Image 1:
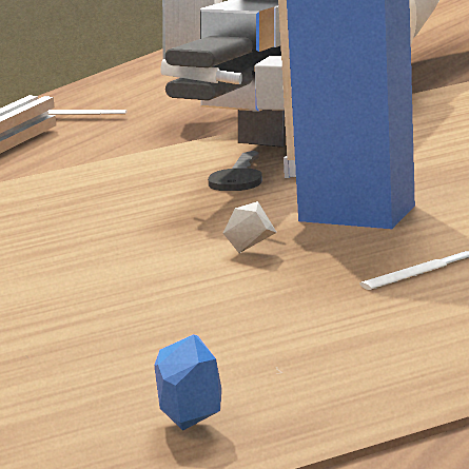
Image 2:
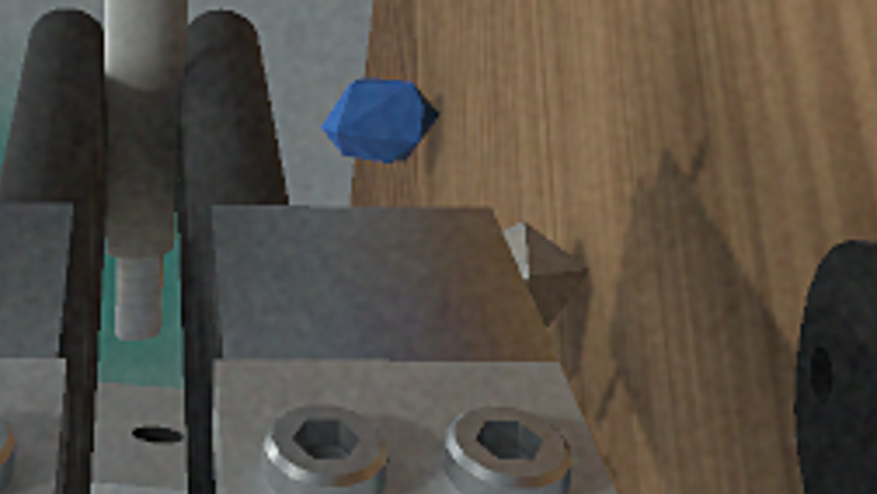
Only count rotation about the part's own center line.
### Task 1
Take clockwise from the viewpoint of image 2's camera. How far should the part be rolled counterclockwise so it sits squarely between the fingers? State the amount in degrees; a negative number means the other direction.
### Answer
-7.3

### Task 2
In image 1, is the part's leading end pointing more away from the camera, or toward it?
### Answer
Toward
